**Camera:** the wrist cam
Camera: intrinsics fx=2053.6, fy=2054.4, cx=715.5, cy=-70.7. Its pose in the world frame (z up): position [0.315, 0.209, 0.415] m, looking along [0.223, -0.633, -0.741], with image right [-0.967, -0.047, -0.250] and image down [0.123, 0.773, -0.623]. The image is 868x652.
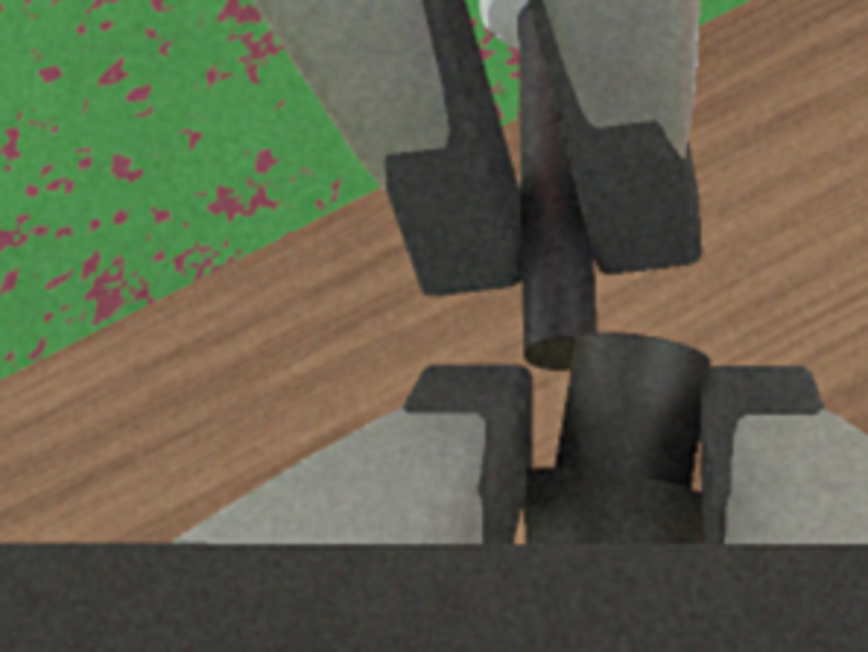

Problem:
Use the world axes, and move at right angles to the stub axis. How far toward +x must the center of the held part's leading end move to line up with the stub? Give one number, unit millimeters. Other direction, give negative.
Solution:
9
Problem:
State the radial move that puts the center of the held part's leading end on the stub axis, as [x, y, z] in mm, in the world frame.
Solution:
[8.7, 0.8, -4.6]
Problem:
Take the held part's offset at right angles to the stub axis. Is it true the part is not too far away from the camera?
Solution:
Yes
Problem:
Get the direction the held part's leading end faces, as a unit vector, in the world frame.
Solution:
[-0.17, -0.95, 0.25]
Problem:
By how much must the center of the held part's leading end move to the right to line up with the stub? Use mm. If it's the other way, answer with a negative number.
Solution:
-7
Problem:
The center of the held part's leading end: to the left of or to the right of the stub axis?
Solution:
right
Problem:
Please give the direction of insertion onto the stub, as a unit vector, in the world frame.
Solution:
[0.11, -0.99, 0.05]
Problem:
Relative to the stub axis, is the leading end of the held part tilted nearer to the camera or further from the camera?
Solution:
nearer
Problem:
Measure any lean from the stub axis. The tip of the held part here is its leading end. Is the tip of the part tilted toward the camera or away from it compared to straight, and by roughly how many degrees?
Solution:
Toward the camera, 16°
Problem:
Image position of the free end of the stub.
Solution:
[560, 353]
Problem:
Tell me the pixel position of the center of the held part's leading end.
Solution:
[643, 347]
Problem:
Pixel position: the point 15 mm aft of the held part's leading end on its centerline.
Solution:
[614, 529]
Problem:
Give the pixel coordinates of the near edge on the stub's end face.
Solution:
[559, 336]
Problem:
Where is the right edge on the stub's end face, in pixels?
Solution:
[598, 351]
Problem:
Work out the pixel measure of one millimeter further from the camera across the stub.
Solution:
5.3
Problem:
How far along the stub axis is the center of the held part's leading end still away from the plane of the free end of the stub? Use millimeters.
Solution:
3 mm
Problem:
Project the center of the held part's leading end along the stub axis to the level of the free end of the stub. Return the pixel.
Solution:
[642, 312]
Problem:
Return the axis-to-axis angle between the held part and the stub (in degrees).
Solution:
20°
